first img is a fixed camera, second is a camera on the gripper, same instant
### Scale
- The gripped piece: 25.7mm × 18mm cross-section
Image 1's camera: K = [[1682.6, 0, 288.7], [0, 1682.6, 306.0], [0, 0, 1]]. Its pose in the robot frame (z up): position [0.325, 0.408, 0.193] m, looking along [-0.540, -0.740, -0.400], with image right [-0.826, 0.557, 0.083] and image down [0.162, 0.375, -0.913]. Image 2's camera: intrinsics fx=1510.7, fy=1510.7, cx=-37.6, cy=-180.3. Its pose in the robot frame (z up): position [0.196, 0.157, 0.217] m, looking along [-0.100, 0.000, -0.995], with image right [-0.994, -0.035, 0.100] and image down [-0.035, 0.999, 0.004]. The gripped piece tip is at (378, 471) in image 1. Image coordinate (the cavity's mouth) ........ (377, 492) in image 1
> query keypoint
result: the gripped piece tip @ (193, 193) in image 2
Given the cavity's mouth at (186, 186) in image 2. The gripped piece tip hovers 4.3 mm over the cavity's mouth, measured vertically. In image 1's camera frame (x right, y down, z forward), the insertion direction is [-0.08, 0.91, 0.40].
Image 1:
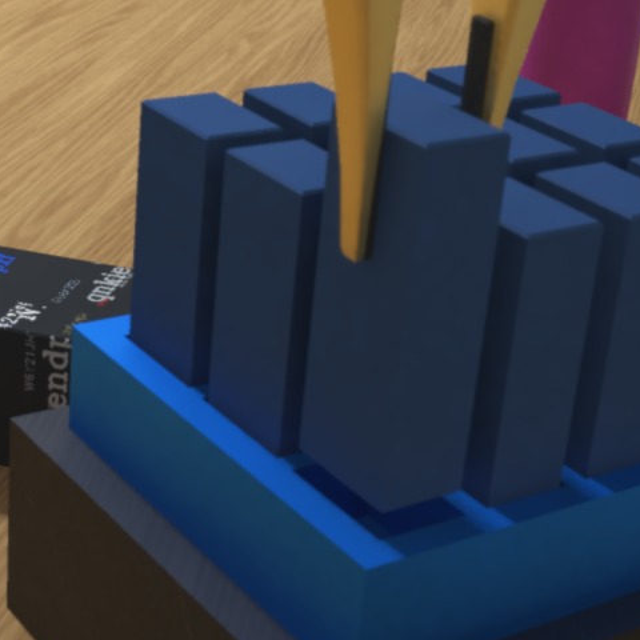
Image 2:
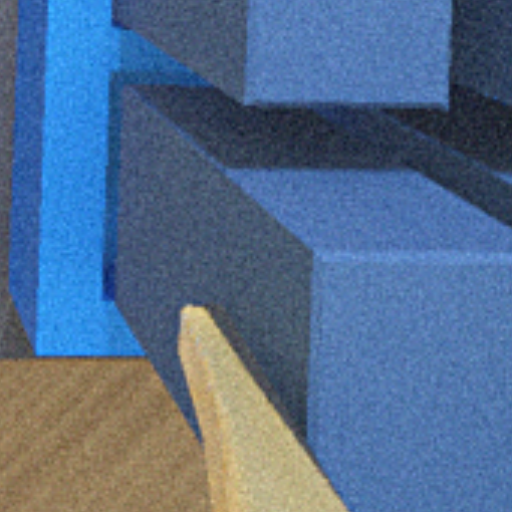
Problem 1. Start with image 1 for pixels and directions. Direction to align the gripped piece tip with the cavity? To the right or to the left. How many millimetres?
right, 0.4 mm
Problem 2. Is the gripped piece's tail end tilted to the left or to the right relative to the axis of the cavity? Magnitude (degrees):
right, 0.1°
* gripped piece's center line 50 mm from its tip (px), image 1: (408, 217)
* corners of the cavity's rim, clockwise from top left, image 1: (291, 470), (376, 448), (466, 514), (379, 540)
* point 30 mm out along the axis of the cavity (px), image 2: (260, 259)
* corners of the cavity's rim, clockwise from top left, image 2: (109, 70), (271, 73), (263, 301), (101, 301)
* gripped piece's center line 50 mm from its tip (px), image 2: (341, 343)
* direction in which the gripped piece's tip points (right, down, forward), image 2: [-0.10, -0.01, 1.00]
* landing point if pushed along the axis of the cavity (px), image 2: (184, 184)
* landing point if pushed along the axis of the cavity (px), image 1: (375, 492)
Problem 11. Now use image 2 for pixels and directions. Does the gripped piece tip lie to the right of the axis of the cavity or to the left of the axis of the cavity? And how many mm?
left, 0.3 mm
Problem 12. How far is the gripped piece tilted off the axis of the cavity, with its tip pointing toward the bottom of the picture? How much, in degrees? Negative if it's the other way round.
-0.1
